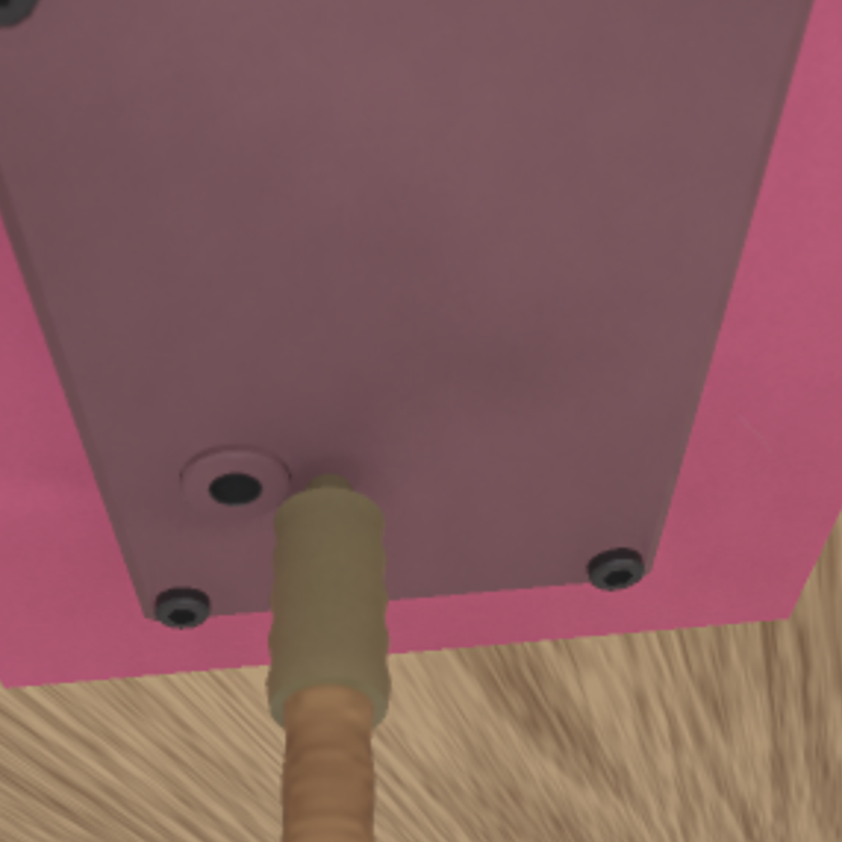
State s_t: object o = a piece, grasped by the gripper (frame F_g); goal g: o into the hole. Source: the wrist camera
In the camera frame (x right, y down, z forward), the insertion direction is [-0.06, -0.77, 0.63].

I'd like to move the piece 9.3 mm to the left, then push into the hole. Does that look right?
Not yet. Swing the piece's tail end 4° to the right and 5° away from the viewer, pivoting on its tip. Then make that move, and slide it straight in.
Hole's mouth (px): (235, 489)
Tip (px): (329, 489)
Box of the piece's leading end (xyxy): [305, 473, 353, 505]
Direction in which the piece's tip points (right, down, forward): [0.00, -0.72, 0.70]
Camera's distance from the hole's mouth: 11.3 cm
